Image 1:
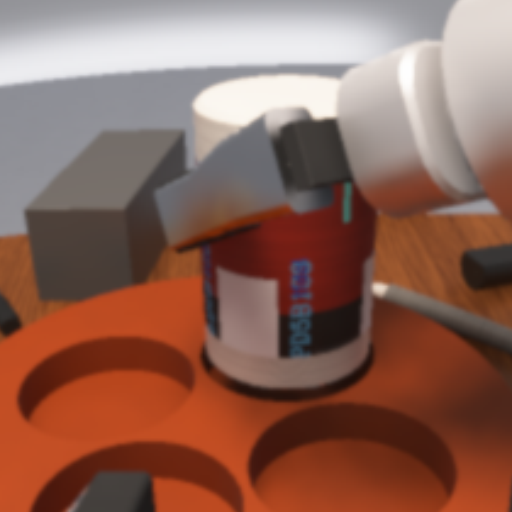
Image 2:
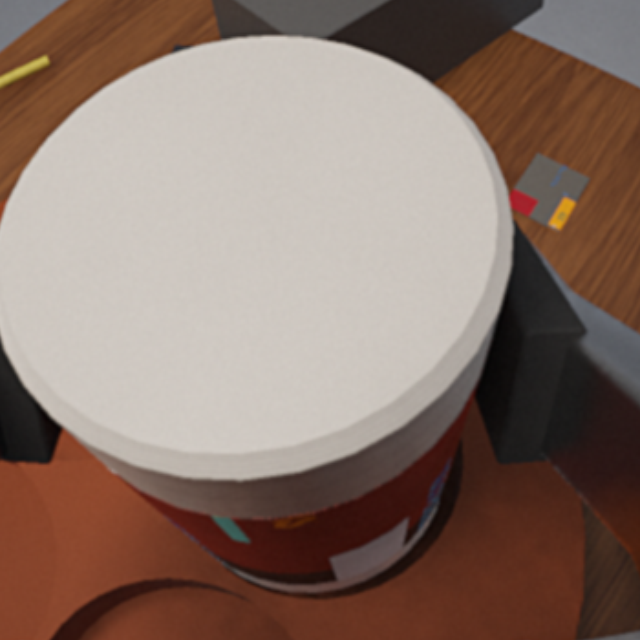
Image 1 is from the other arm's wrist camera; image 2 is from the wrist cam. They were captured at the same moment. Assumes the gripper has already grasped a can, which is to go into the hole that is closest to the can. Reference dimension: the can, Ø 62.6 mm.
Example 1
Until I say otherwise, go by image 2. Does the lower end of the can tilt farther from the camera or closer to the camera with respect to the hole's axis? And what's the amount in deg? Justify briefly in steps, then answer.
If it were straight, the can would be seen about 17° from end-on
It's seen about 17° from end-on
Its top leans 17 - 17 = 0°
Final answer: 0°
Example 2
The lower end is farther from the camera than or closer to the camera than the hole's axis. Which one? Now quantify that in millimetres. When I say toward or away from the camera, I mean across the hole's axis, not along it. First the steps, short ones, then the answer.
Image 2: lower end at (309, 460), hole at (318, 457)
Image 1: lower end at (287, 346), hole at (287, 350)
Let g be the gap along the axis, d the offset away from image 2's camera, and s the offset to the right in image 2
s ≈ -2.3 mm
In image 2 it looks -0.2 mm out along the axis: 0.3 g + 0.95 d + 0.02 s = -0.2
In image 1 it looks 1.9 mm out along the axis: 0.84 g + 0.28 d + 0.46 s = 1.9
Solving: g = 4.0 mm, d = -1.4 mm
Final answer: 1.4 mm closer
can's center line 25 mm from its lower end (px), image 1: (287, 289)
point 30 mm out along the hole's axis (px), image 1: (287, 283)
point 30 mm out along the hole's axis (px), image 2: (308, 413)
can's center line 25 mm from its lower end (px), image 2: (299, 425)
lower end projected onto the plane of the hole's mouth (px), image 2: (311, 465)
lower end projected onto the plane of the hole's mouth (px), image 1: (287, 354)
